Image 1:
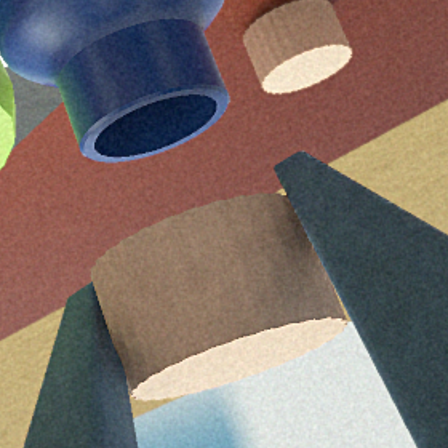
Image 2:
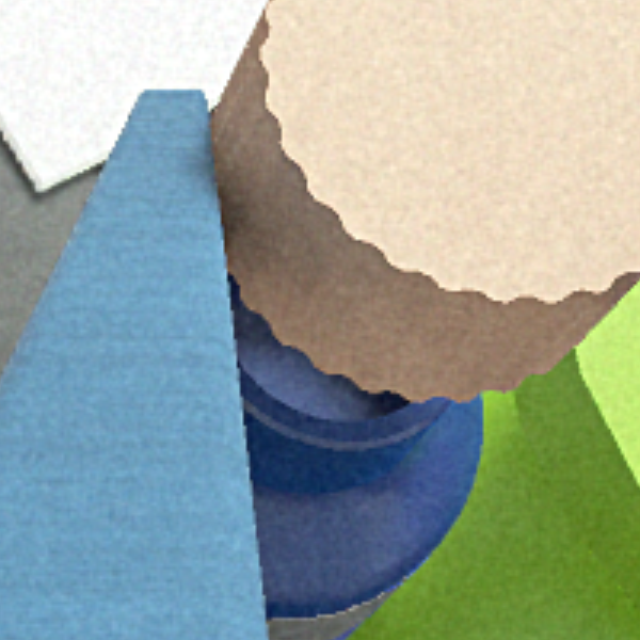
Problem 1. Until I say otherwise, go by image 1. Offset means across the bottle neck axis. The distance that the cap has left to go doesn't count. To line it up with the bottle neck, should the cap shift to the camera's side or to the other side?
the camera's side

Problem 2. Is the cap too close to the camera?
No.

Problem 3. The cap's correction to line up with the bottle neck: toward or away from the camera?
Toward
